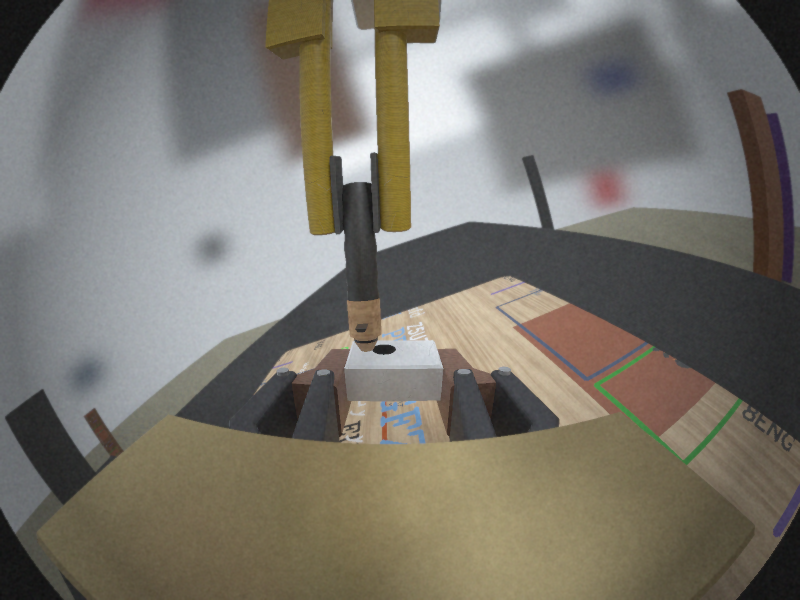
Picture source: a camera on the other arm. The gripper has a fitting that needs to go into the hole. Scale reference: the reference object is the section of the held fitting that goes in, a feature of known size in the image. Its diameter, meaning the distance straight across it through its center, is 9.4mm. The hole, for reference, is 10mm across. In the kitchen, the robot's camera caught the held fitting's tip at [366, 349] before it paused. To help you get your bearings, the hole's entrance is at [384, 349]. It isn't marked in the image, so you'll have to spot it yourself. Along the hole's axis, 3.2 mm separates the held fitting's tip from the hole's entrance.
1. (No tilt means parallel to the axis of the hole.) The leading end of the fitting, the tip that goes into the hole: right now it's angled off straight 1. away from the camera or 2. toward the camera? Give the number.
2

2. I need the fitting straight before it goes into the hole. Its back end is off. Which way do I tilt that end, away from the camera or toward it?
Toward the camera.

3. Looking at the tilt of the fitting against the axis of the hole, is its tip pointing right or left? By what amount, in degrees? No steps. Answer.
Right, 2°

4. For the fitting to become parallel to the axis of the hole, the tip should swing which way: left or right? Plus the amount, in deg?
Left, 2°

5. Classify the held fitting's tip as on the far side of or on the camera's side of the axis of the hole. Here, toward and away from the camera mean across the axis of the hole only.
Camera's side

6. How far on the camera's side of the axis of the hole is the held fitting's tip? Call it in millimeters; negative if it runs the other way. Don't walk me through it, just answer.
6
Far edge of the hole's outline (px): [383, 344]
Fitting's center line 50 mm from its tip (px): [359, 220]
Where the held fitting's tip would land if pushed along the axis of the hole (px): [367, 356]
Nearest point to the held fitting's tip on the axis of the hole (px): [383, 342]
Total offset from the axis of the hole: 10 mm
